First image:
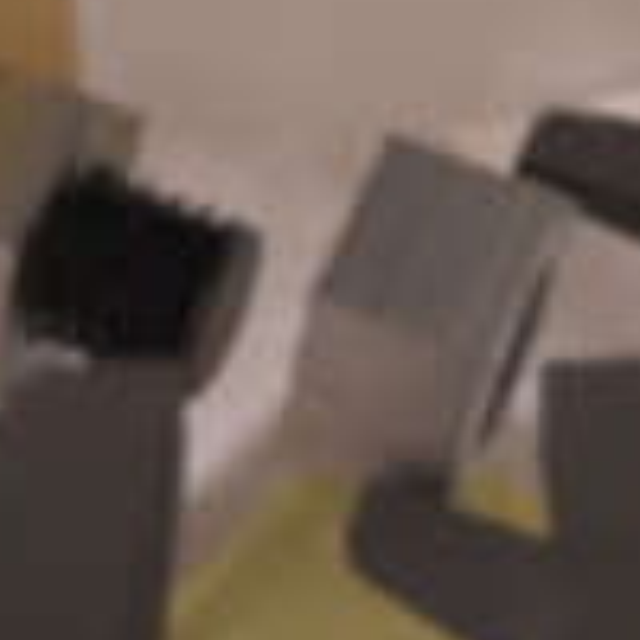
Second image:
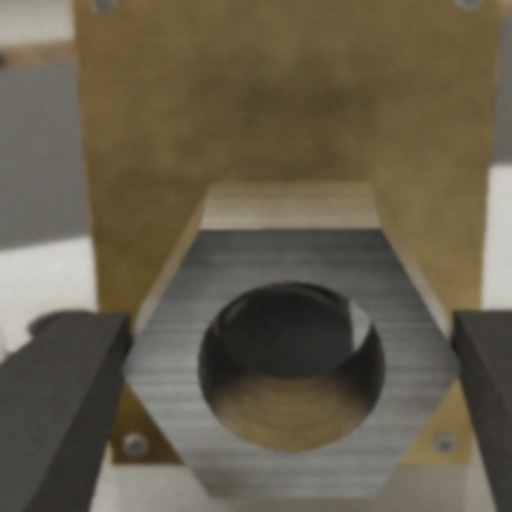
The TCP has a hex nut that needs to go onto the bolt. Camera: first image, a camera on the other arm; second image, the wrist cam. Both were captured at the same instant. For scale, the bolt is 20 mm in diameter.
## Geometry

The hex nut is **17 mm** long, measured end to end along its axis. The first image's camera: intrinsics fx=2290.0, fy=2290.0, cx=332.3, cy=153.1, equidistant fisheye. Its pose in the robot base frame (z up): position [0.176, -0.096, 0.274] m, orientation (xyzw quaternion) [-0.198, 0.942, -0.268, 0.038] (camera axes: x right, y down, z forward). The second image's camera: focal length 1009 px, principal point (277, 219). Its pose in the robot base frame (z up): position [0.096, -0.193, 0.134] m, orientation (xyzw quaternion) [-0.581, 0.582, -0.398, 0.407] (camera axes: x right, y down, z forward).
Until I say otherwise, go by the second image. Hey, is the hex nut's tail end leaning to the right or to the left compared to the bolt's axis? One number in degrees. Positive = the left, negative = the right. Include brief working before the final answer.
Leading end at (290, 306)
10 mm back along its center line: (291, 341)
If it were straight, that would be at (291, 344)
The difference has a component of 0.2 px to the left
At about 8.77 px/mm, that's 0.2 / 8.77 = 0.0 mm
Its tail end leans asin(0.0 / 10) = 0° that way
Answer: 0

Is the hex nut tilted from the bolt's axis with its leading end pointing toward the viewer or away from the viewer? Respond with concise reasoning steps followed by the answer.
If it were straight, the hex nut would be seen about 25° from end-on
It's seen about 23° from end-on
Its tail end leans 25 - 23 = 2° toward the viewer, so its leading end points away from the viewer
Answer: Away

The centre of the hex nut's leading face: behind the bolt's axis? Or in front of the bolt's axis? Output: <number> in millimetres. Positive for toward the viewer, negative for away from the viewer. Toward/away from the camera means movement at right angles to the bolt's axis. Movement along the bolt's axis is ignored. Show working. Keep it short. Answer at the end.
The second image: leading end at (290, 306), bolt at (285, 350)
The first image: leading end at (348, 296), bolt at (227, 317)
Let g be the gap along the axis, d the offset away from the second image's camera, and s the offset to the right in the second image
s ≈ 0.7 mm
In the second image it looks -5.5 mm out along the axis: 0.47 g + 0.88 d = -5.5
In the first image it looks 10.0 mm out along the axis: 0.98 g + 0.18 d + 0.08 s = 10.0
Solving: g = 12.5 mm, d = -12.9 mm
Answer: 12.9

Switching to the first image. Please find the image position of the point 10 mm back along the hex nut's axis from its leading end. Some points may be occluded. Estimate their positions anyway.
(445, 333)

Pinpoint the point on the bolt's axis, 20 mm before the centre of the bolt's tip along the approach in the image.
(410, 390)

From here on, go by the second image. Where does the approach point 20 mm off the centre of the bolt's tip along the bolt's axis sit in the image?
(285, 429)

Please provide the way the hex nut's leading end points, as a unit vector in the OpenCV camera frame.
[0.01, -0.32, 0.95]

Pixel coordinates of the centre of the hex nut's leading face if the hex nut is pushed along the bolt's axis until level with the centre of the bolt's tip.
(290, 266)

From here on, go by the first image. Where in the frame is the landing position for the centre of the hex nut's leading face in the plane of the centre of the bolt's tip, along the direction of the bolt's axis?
(230, 250)

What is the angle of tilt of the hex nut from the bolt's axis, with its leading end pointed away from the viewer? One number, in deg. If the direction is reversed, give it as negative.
2

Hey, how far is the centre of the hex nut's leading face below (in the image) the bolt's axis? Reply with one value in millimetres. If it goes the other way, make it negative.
-6.2
